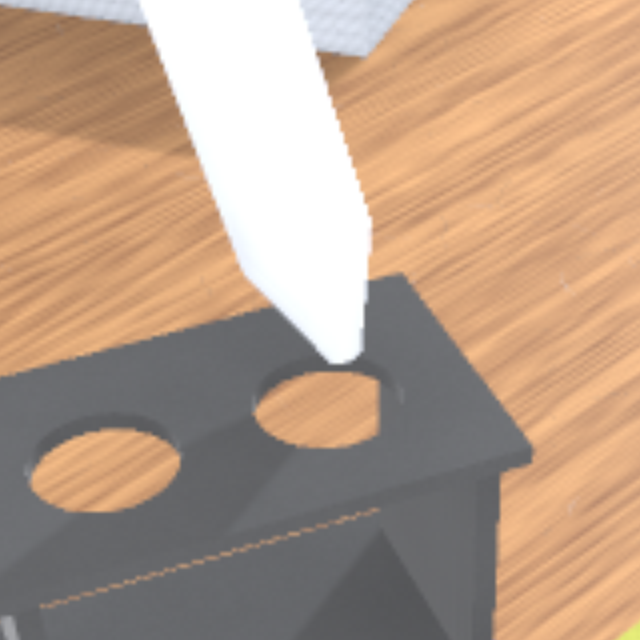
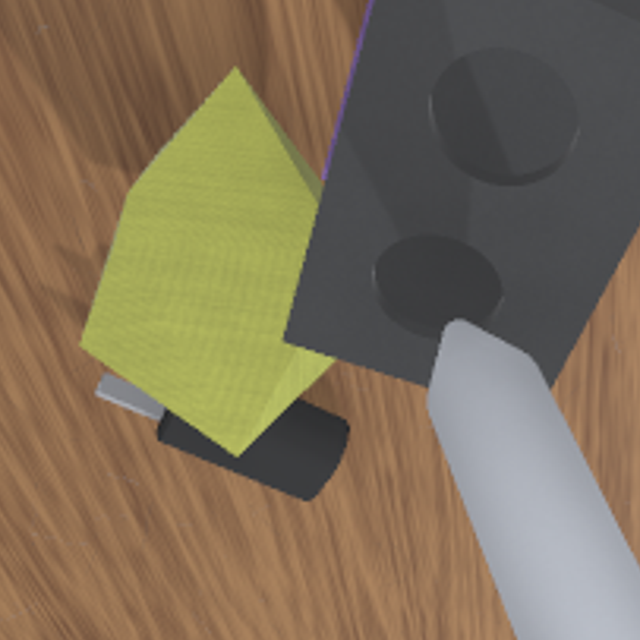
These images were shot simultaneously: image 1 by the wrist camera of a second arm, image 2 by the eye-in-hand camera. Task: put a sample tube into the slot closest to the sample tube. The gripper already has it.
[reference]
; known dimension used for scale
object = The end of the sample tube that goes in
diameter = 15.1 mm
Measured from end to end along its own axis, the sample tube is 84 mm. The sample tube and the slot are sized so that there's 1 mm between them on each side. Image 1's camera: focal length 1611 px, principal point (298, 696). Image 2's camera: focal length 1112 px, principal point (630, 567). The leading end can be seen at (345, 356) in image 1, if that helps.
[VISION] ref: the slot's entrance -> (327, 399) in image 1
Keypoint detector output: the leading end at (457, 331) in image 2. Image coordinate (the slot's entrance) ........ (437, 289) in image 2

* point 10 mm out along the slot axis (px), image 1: (323, 325)
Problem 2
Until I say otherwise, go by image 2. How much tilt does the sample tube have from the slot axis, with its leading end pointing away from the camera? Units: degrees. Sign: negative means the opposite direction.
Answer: 7.8
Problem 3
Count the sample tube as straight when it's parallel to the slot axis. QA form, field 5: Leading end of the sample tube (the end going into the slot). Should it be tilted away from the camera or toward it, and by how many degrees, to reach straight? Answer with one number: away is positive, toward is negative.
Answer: -7.8°
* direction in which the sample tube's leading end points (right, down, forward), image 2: [-0.36, -0.71, 0.60]
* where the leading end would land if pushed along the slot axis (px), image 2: (458, 321)
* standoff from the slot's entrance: 2.1 mm
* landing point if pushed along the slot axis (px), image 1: (346, 371)
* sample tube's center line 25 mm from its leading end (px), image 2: (511, 452)
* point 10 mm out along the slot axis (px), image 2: (429, 340)
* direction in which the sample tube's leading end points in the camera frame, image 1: [0.33, 0.78, 0.53]
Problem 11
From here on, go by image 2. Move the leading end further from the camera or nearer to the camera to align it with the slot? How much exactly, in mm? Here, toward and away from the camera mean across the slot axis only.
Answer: 4.6 mm nearer
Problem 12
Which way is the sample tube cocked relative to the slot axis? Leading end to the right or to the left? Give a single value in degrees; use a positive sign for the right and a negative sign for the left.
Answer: -19.6
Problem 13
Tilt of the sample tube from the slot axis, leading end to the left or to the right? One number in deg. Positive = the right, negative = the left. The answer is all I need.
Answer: -19.6
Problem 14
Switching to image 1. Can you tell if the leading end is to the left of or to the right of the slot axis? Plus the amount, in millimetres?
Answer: 2.3 mm right
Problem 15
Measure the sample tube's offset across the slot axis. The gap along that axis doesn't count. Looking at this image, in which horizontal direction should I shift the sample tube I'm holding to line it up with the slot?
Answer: To the left.
